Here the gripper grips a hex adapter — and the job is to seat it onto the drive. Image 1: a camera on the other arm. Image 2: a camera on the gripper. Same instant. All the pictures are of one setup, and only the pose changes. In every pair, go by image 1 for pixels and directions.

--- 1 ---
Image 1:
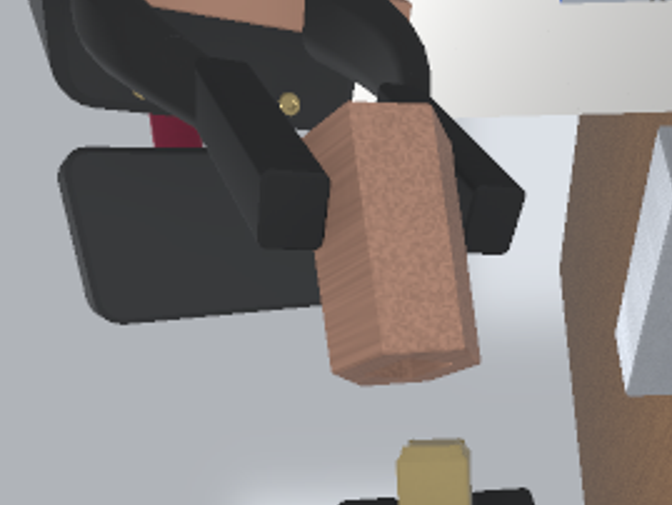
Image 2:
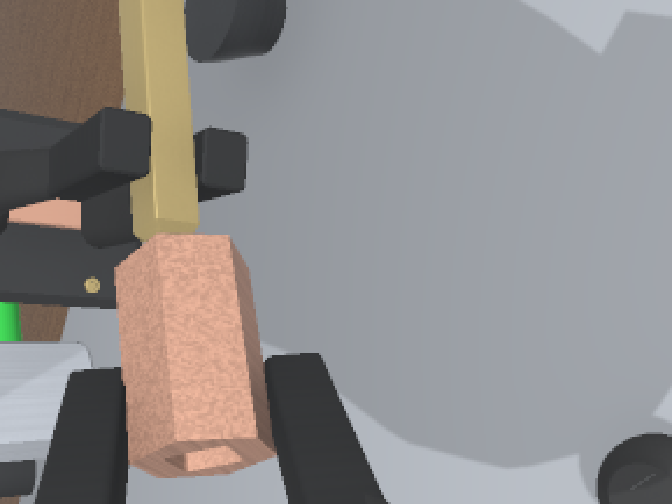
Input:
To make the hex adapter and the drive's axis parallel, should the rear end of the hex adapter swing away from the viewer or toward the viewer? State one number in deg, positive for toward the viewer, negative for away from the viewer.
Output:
15
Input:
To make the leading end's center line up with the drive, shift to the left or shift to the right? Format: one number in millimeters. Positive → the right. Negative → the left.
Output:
3.0
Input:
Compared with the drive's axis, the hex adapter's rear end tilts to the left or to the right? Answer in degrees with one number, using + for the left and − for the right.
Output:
5
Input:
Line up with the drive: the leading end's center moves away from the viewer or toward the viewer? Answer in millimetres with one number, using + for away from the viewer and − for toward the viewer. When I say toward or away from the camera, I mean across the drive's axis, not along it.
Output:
-12.3

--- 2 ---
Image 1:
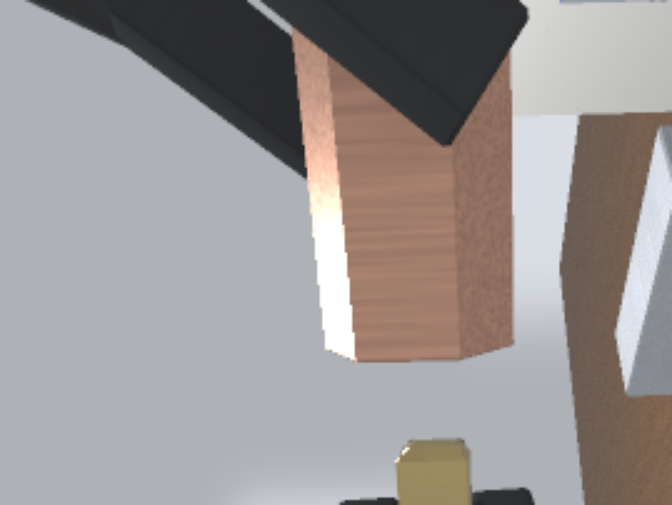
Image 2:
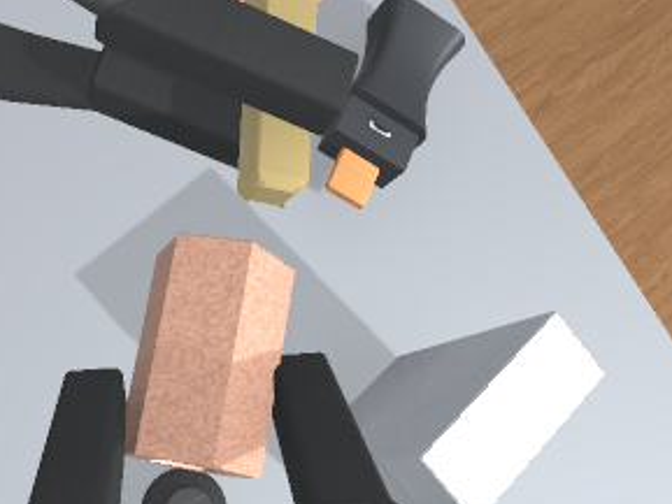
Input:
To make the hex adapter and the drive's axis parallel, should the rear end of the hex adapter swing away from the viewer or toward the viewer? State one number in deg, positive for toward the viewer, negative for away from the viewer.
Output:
-7
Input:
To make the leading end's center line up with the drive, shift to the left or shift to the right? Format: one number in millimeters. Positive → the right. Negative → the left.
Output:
1.3
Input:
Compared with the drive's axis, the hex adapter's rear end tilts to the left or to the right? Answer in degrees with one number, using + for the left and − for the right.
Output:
0
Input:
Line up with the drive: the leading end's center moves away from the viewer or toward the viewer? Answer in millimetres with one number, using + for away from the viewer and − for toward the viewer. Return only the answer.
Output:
7.6
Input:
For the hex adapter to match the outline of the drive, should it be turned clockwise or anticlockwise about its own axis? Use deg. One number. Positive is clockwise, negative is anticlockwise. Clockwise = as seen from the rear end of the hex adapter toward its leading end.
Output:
-2

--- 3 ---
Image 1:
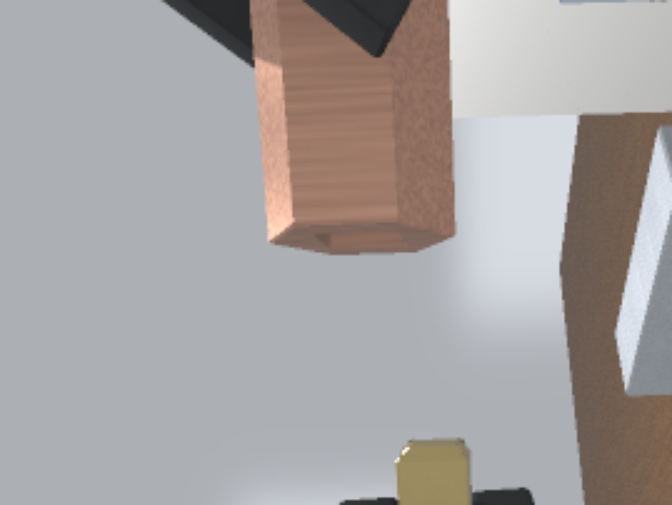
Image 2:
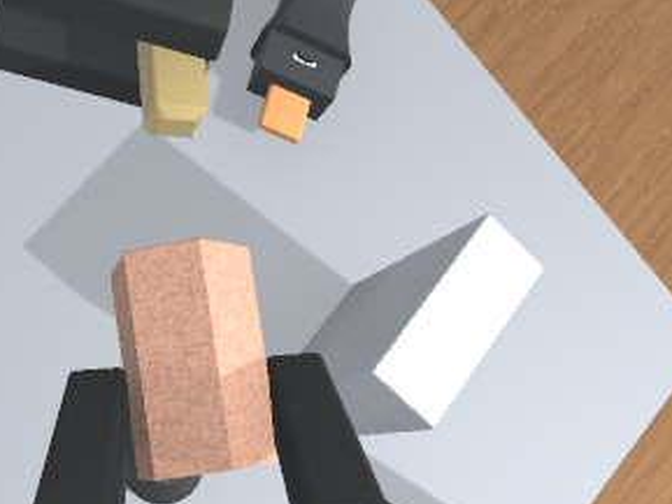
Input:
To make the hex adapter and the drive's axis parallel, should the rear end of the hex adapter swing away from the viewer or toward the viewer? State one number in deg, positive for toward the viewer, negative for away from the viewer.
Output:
4
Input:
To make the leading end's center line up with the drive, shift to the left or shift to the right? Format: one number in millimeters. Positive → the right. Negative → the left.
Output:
7.7
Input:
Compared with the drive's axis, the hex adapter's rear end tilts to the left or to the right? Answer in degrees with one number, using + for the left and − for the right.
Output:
-1
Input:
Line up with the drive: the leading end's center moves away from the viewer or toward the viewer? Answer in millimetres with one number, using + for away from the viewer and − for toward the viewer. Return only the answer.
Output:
2.7
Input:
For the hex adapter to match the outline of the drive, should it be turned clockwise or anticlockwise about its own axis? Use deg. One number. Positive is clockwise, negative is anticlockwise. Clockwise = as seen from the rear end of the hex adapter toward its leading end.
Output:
0

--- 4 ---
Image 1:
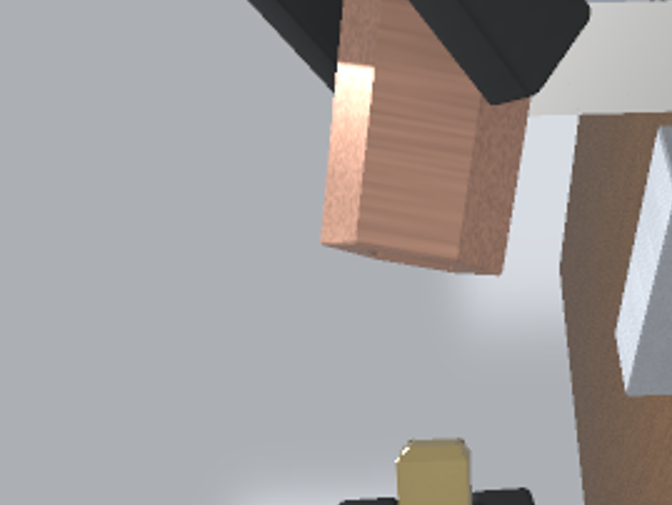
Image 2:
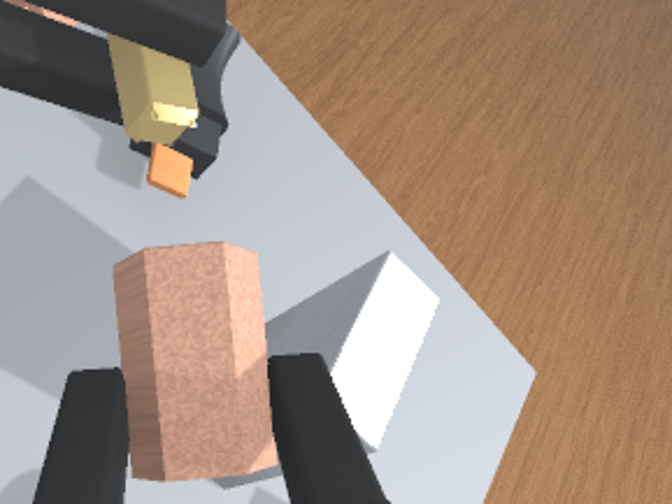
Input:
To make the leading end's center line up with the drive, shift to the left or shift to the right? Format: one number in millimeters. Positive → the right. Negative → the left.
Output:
1.7
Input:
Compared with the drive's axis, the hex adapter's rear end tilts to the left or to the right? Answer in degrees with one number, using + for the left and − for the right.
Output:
-11
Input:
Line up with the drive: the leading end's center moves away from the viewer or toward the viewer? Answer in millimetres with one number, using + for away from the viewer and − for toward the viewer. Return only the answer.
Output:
1.7
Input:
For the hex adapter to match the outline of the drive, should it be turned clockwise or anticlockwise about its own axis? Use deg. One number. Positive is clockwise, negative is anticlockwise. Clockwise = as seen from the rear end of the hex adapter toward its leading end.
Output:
3

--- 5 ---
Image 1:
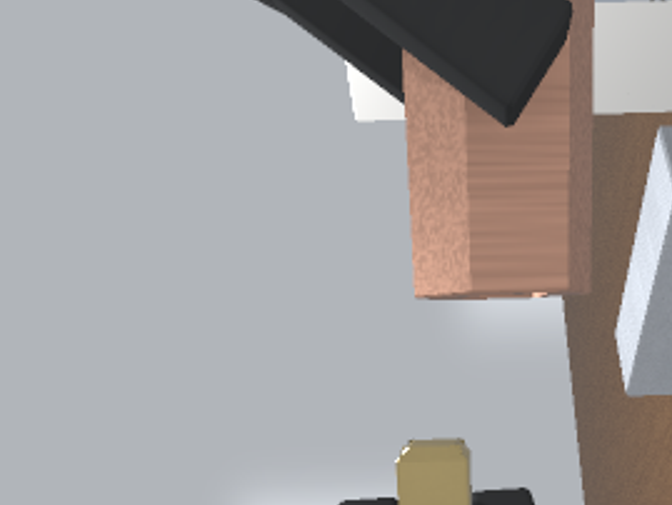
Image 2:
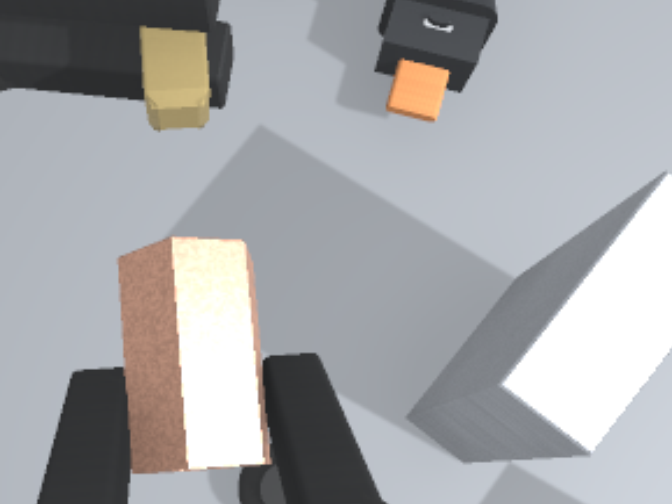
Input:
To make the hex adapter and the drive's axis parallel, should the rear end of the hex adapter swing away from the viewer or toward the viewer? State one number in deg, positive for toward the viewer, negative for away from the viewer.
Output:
0
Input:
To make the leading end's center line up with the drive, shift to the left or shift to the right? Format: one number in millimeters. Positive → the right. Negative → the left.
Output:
-9.9
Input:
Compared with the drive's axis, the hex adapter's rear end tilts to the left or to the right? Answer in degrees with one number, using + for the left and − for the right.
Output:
0
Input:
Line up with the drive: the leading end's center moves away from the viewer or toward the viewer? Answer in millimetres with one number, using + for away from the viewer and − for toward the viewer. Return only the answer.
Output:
0.7
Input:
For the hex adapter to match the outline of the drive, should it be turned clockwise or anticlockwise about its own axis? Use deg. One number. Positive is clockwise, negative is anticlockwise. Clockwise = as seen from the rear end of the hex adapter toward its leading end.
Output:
11

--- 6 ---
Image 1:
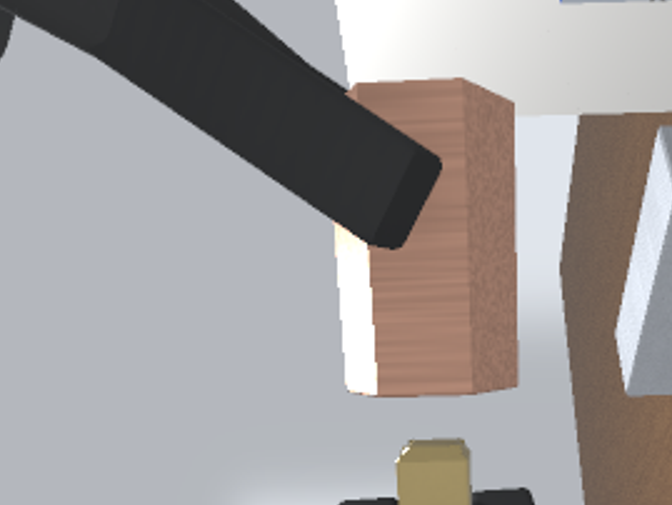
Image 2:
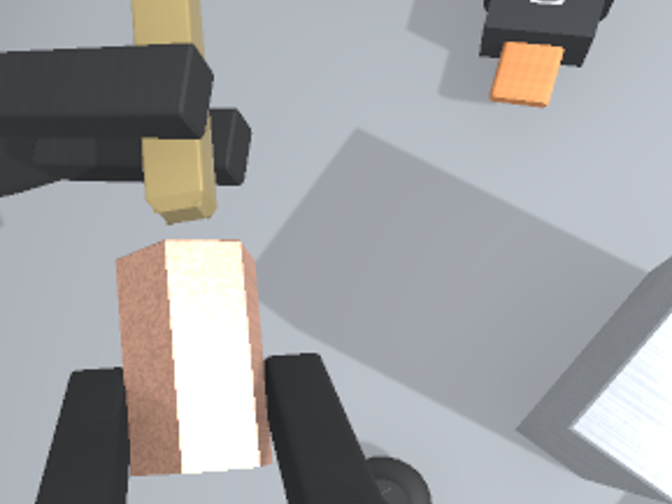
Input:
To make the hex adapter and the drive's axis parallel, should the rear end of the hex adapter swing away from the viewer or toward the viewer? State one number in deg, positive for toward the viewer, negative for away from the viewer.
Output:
0
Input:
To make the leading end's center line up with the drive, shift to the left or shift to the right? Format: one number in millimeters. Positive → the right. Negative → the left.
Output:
-0.1
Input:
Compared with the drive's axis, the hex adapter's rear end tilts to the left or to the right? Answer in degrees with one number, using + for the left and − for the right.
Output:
0
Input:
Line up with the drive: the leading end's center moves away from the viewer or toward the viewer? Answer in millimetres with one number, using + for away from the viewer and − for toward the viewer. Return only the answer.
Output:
0.0
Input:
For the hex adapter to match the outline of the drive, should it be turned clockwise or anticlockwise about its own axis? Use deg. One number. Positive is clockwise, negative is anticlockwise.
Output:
0
